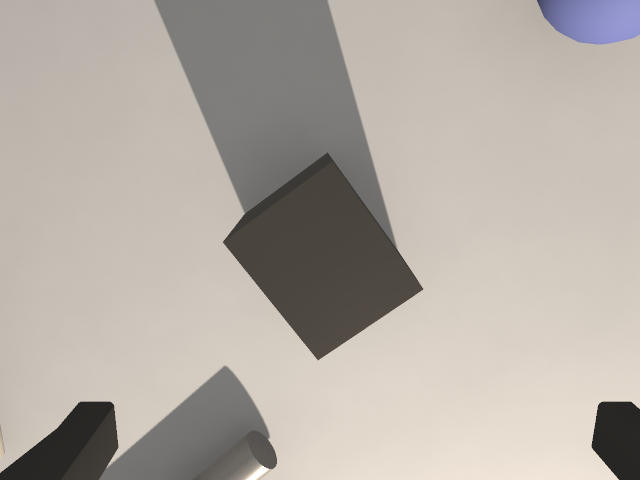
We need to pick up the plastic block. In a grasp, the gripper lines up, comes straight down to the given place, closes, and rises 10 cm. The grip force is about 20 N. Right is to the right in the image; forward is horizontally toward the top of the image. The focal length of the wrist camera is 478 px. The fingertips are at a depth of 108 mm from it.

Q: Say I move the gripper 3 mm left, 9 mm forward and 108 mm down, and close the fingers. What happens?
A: It's held firmly, and lifts cleanly.

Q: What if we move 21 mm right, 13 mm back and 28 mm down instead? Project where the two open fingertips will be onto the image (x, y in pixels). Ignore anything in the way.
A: (234, 407) and (606, 407)

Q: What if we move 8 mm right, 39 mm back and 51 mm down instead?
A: (210, 433) and (518, 432)
